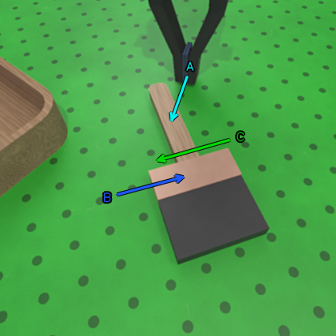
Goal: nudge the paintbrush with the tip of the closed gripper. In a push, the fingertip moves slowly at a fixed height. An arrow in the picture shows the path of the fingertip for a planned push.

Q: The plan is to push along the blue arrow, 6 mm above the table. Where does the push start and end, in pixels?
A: From [117, 194] to [182, 177]

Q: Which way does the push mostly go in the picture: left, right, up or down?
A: right

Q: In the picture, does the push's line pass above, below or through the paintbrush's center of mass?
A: Through it

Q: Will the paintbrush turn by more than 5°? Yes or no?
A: No
